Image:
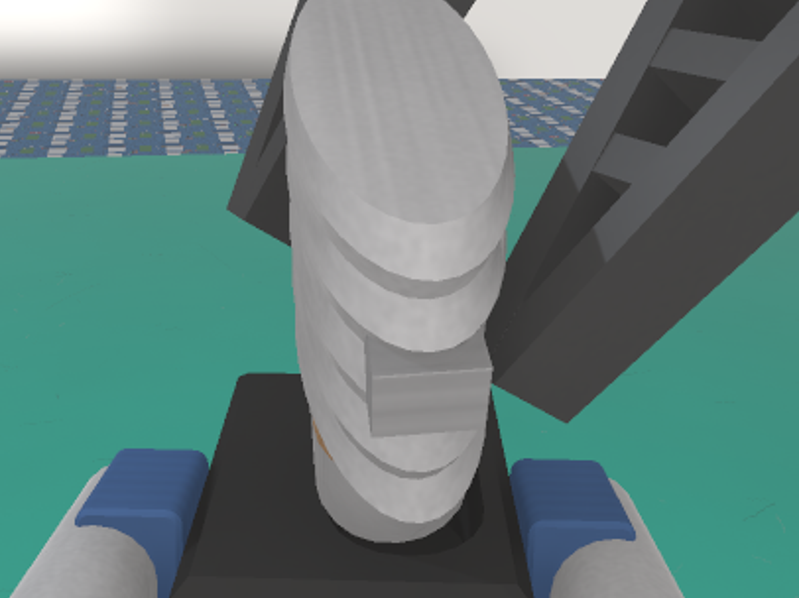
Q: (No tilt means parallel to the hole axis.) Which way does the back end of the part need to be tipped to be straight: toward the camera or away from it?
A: The back end needs to be tipped away from the camera.
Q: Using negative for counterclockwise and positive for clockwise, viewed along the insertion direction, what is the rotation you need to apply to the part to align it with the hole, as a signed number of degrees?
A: +8°
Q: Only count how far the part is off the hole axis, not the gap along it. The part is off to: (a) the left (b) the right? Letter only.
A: a
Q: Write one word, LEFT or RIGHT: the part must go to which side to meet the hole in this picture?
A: RIGHT
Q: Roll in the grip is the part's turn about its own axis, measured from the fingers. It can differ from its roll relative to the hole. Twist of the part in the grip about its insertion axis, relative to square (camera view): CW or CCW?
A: CW
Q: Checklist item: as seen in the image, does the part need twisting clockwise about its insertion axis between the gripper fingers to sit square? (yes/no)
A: No
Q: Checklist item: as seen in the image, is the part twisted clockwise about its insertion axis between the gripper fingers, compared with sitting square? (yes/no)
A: Yes
